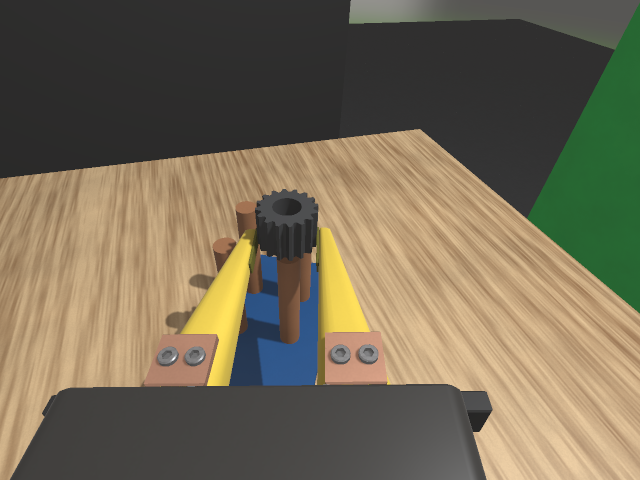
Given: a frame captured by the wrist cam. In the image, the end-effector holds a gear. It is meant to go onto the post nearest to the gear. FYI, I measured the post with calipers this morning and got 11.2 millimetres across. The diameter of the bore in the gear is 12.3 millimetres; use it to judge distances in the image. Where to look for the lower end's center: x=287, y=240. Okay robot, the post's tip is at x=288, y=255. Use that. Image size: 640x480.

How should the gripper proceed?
It's lined up and straight, so push it straight on.
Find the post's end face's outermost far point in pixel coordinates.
x=288, y=247
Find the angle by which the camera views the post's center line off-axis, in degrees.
46
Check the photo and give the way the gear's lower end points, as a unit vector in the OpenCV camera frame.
[-0.04, 0.75, 0.66]
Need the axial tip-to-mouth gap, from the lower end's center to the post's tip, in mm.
9.3
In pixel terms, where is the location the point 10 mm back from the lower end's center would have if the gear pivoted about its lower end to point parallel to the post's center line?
x=287, y=223
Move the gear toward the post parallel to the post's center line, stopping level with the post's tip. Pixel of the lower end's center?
x=287, y=255
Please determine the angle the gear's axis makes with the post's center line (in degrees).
0
